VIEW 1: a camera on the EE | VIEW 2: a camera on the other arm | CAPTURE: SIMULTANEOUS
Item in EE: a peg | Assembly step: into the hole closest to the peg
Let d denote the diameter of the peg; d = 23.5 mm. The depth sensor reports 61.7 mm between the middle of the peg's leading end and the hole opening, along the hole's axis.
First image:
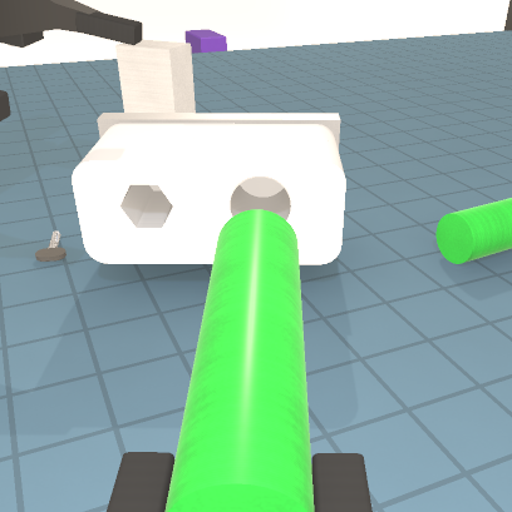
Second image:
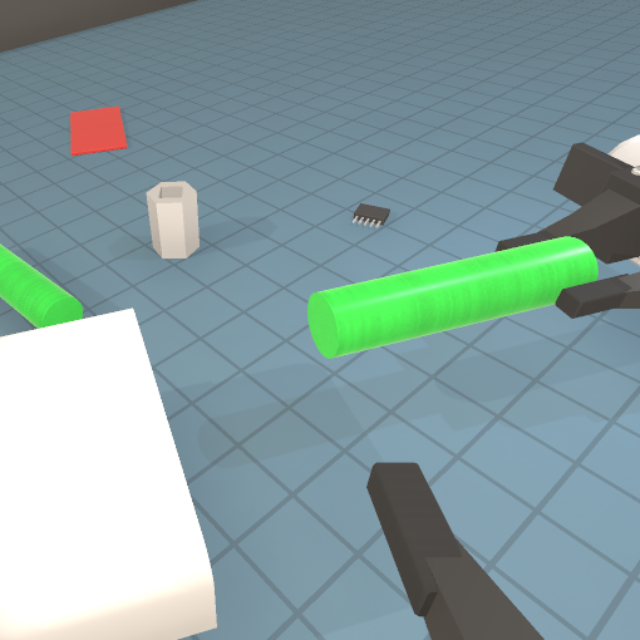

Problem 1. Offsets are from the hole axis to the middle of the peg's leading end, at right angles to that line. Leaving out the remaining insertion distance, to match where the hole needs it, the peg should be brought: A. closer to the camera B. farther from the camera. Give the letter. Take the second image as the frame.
B

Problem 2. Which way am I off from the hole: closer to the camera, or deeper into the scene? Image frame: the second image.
Closer to the camera.

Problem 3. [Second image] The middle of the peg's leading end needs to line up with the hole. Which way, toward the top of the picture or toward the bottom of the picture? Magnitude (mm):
down, 9.9 mm
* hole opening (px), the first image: [260, 207]
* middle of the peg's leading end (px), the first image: [257, 247]
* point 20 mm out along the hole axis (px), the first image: [259, 228]
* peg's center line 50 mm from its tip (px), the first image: [251, 349]
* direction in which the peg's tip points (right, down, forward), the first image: [0.01, -0.55, 0.84]
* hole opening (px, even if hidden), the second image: [154, 394]
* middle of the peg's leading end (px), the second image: [322, 325]
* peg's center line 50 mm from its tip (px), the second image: [451, 295]
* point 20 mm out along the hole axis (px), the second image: [209, 381]
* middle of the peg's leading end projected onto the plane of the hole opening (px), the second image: [149, 366]
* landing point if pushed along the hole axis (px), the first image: [262, 173]

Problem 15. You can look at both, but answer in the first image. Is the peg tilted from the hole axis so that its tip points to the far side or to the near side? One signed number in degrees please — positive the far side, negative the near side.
0.0
